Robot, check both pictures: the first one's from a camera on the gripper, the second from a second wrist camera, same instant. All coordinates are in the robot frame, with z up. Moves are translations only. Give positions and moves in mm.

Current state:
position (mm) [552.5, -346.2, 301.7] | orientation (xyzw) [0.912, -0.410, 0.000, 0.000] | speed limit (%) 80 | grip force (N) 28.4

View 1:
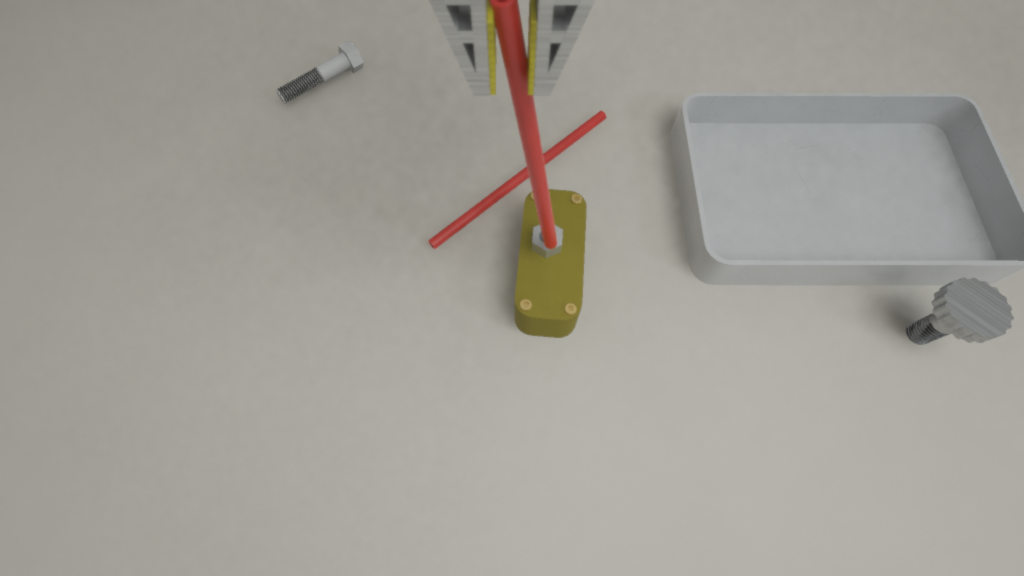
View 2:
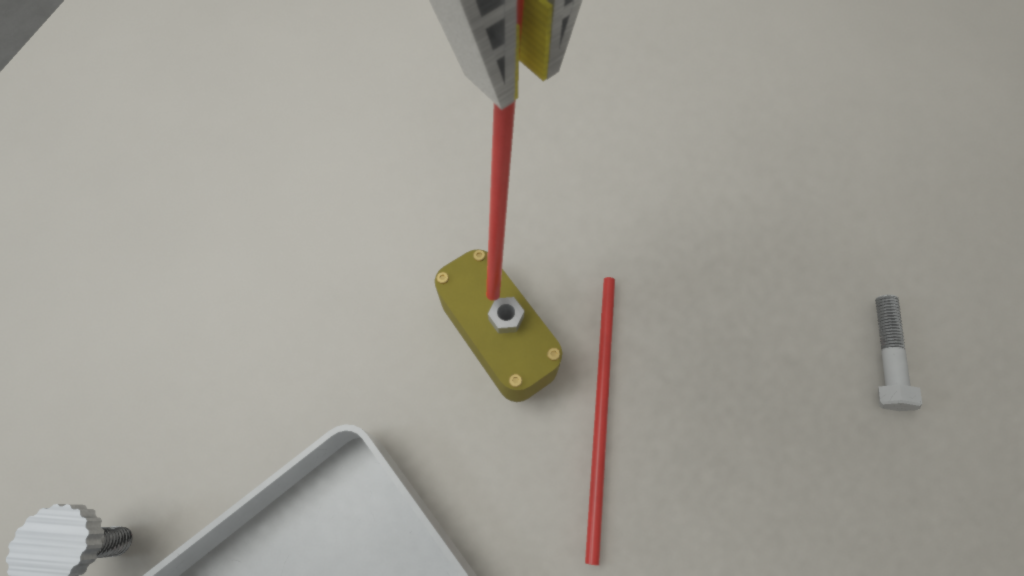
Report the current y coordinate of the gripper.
-346.2 mm

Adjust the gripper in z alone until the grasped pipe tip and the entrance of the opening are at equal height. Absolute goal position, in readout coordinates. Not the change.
[552.5, -346.2, 294.2]

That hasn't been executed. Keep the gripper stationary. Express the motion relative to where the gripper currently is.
[0.0, 0.0, 0.0]
